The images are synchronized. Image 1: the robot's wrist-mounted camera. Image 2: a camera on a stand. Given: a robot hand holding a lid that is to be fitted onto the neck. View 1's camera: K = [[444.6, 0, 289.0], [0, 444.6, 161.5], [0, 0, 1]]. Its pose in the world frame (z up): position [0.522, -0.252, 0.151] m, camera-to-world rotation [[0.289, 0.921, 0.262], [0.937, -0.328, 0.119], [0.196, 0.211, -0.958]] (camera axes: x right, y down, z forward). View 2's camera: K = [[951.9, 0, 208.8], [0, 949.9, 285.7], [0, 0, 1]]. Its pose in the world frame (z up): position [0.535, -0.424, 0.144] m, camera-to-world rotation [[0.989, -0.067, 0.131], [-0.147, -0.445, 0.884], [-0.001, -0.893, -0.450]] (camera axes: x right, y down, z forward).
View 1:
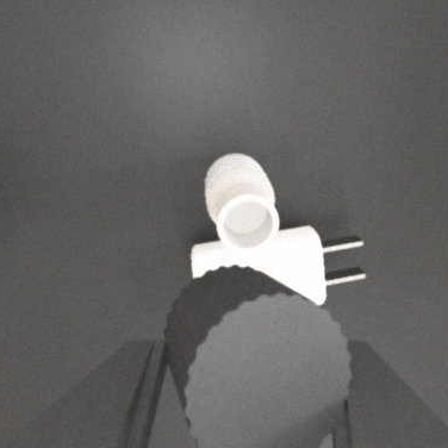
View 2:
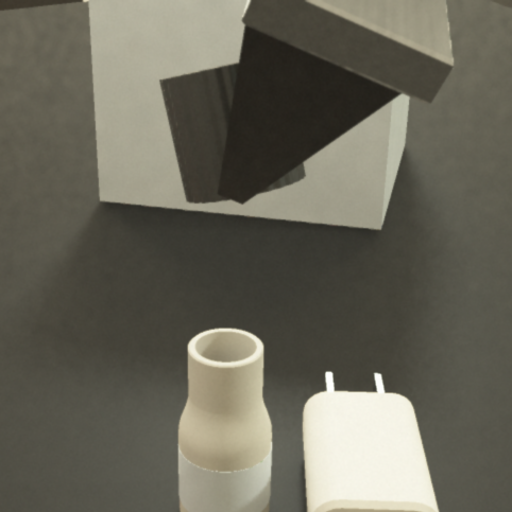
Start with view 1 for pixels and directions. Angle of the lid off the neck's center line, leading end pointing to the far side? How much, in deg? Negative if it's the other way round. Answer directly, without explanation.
12
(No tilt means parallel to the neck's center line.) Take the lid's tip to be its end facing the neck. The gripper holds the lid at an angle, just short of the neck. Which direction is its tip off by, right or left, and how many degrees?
Left, 13 degrees
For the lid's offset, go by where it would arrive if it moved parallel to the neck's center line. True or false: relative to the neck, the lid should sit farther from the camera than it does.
False
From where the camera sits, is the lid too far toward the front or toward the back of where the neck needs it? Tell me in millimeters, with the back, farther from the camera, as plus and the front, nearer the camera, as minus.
+3.2 mm
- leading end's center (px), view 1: (230, 329)
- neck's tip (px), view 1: (248, 225)
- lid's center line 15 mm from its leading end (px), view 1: (256, 361)
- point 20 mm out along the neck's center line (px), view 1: (258, 257)
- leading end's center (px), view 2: (245, 188)
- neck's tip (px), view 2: (225, 346)
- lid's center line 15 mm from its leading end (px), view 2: (228, 107)
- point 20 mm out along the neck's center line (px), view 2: (226, 260)
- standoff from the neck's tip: 38.5 mm
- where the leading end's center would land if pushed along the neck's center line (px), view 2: (242, 366)
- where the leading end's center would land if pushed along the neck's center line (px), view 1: (219, 243)
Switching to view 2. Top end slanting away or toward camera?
away
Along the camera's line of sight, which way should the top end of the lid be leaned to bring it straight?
Toward the camera
